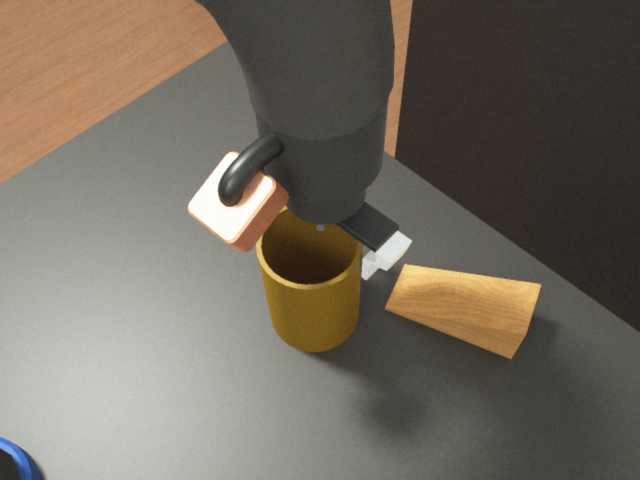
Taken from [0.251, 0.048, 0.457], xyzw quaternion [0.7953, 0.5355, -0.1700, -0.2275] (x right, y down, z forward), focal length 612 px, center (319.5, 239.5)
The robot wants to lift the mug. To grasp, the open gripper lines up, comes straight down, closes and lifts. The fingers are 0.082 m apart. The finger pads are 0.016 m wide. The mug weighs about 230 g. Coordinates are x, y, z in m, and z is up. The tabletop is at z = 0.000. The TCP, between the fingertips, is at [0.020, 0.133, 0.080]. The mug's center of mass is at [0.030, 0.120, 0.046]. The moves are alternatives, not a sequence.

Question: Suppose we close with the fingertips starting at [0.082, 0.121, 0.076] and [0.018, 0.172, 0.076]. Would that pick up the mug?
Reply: No

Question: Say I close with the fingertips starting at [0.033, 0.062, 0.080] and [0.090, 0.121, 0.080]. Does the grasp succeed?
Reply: No.

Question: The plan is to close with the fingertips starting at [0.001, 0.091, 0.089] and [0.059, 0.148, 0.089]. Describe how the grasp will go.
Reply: It's held firmly, and lifts cleanly.

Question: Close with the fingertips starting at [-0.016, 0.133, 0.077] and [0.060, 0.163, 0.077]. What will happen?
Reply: It's held firmly, and lifts cleanly.

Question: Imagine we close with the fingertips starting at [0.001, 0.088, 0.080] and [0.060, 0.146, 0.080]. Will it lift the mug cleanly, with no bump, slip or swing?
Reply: Yes.
